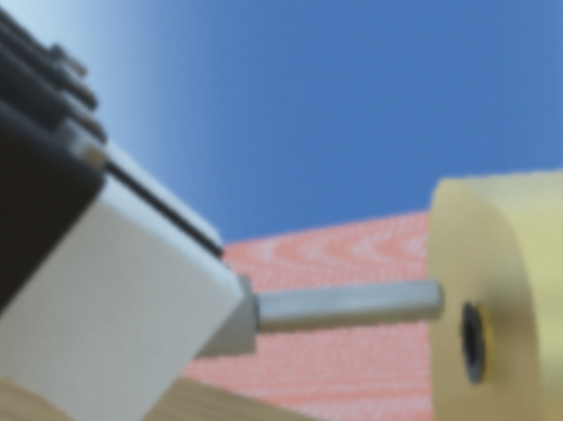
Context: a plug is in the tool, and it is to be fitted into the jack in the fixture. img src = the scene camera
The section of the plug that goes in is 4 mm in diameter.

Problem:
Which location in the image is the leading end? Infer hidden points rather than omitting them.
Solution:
(441, 299)
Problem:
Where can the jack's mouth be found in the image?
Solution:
(471, 343)
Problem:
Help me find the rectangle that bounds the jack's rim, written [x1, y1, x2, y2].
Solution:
[465, 319, 477, 367]
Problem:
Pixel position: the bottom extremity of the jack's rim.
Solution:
(473, 367)
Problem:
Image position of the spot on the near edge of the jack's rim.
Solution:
(476, 343)
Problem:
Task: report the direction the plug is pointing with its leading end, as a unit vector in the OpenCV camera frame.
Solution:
[0.99, -0.08, 0.14]
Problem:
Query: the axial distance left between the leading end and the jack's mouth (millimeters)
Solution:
1
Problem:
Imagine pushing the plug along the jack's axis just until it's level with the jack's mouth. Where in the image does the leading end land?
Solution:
(454, 298)
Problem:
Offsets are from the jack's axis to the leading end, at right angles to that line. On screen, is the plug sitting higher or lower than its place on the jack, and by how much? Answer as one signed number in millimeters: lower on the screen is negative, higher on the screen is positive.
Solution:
+4 mm
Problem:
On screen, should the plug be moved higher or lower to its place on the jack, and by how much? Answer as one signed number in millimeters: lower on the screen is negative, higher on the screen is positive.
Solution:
-4 mm
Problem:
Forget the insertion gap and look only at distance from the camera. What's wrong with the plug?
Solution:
Too far from the camera.
